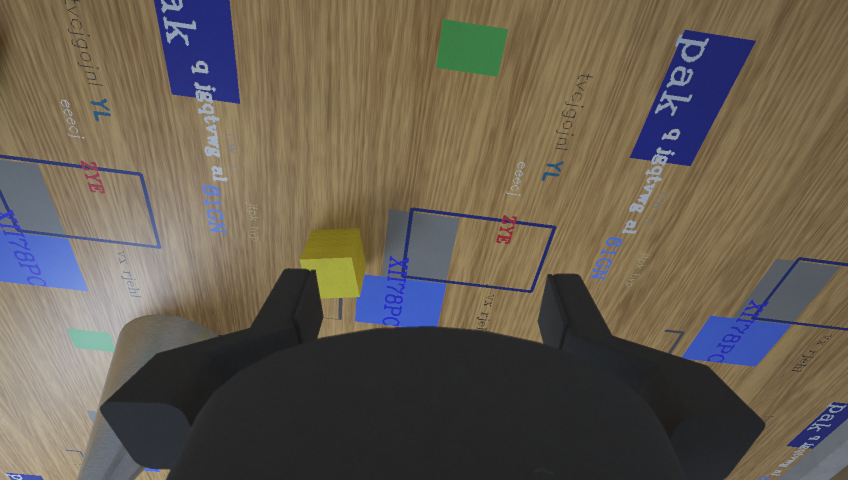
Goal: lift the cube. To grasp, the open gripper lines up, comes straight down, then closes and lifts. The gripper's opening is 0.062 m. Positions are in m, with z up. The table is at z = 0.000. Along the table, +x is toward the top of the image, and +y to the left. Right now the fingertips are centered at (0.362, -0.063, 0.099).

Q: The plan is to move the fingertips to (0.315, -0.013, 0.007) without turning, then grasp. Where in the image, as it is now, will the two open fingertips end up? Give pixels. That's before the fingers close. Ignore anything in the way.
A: (274, 239) and (395, 241)

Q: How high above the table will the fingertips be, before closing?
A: 0.007 m

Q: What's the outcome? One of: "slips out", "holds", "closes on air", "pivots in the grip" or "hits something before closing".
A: holds

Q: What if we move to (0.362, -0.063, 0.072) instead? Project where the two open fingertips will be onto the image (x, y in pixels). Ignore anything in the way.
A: (337, 238) and (526, 241)

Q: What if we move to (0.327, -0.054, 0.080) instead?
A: (321, 330) and (493, 334)

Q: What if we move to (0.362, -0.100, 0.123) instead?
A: (457, 364) and (724, 370)

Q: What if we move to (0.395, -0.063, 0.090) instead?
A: (310, 173) and (554, 177)
